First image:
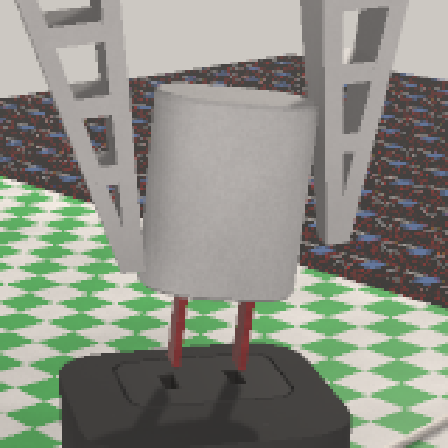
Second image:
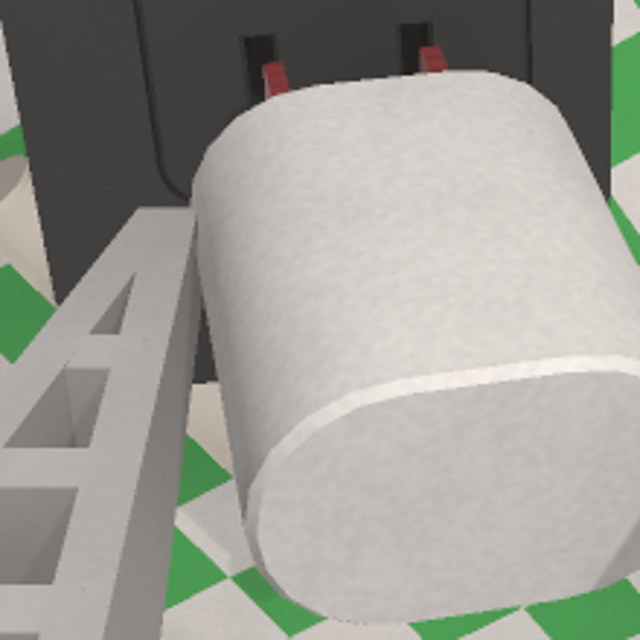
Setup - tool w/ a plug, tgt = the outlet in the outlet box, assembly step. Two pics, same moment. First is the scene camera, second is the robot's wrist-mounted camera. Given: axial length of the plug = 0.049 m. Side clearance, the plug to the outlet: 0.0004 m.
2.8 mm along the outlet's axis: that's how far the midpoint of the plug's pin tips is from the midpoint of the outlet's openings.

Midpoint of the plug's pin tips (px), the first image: (206, 364)
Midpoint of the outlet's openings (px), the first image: (201, 379)
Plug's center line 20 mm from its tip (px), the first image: (218, 260)
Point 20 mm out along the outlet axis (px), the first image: (201, 275)
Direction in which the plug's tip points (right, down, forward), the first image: [-0.11, 0.88, 0.45]
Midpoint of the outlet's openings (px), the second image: (339, 70)
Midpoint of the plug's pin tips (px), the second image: (351, 86)
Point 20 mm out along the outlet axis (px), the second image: (352, 212)
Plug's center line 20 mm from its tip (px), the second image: (397, 226)
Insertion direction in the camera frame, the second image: [-0.09, -0.57, 0.82]
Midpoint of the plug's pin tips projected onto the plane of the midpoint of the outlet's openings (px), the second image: (350, 67)
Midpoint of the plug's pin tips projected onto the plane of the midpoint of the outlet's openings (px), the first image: (206, 378)
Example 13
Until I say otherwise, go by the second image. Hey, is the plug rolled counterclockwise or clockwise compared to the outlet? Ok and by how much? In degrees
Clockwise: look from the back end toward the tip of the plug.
2° clockwise
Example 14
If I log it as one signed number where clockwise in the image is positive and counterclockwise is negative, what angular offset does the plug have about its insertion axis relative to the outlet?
2°
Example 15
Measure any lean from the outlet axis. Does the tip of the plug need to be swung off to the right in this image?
Yes.
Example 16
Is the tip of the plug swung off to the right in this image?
No.
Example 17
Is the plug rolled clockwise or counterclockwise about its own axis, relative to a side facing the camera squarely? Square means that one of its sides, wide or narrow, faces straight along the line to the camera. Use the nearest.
Clockwise
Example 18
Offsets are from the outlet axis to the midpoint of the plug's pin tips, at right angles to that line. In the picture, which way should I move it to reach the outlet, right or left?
left
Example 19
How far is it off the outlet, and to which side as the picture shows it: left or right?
0.9 mm to the right
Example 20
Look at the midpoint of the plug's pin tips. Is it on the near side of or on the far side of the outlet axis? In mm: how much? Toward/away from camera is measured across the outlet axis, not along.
0.1 mm to the near side
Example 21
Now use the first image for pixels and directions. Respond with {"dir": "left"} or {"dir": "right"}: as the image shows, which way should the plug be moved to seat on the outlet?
{"dir": "left"}
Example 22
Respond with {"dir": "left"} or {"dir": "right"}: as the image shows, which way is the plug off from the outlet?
{"dir": "right"}
